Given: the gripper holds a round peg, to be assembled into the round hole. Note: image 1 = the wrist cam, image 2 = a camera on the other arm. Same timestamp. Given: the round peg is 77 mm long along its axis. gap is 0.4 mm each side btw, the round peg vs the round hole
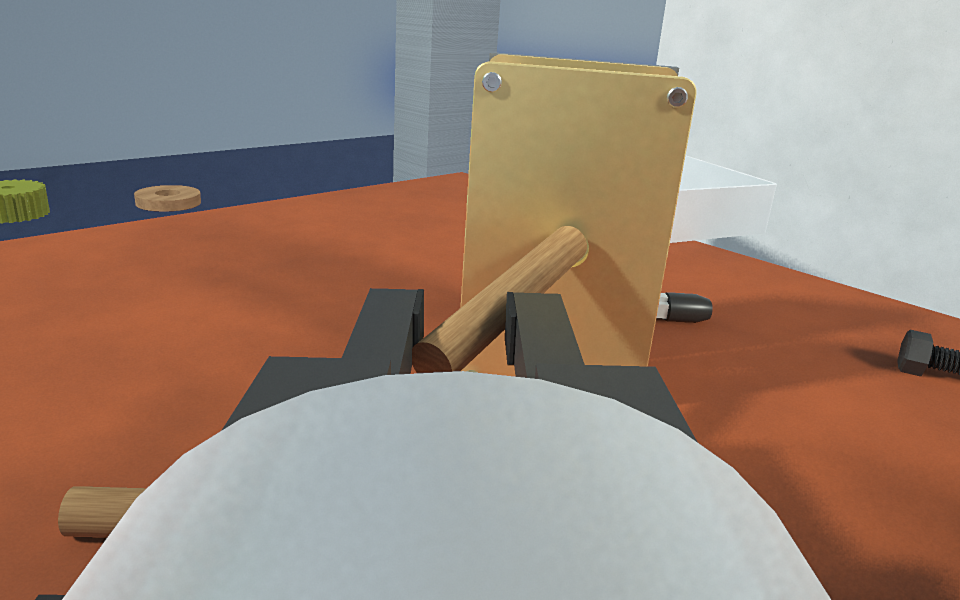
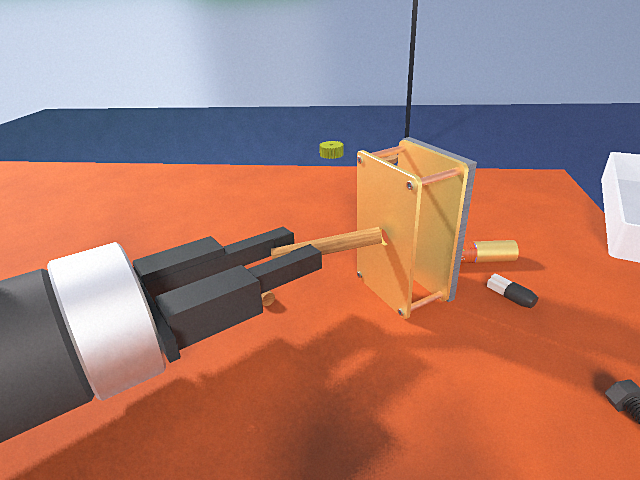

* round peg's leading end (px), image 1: (569, 243)
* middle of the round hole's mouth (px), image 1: (569, 248)
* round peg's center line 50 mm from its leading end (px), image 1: (489, 313)
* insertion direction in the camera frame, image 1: [0.12, -0.38, 0.92]
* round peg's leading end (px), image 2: (379, 234)
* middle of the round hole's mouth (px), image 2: (383, 237)
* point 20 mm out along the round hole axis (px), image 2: (359, 245)
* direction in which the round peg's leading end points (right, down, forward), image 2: [0.98, -0.20, -0.02]
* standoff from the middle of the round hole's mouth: 3 mm
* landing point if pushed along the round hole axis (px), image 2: (383, 233)
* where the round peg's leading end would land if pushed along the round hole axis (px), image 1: (569, 240)
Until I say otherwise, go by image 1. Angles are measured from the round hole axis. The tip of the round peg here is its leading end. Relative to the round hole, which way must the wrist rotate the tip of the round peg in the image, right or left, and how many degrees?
Left, 25 degrees
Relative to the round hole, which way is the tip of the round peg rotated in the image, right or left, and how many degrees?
Right, 25 degrees
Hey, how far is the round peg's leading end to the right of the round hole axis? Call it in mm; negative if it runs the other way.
0
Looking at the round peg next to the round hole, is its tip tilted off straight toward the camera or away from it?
Its tip is tilted off toward the camera.
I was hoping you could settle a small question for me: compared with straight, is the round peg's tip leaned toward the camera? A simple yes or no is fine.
Yes
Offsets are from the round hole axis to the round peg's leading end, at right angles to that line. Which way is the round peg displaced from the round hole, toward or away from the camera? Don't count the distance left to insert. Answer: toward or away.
toward
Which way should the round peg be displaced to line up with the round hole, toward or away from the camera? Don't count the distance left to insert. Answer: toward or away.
away
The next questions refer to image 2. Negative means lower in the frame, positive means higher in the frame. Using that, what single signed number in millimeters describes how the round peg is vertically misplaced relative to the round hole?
+2 mm
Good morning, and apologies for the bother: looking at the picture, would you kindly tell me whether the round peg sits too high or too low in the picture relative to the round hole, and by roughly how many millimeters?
Too high, by 2 mm
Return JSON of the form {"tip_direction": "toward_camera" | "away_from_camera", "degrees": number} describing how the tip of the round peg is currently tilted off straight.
{"tip_direction": "toward_camera", "degrees": 24}
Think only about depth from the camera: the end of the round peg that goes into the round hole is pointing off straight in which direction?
Toward the camera
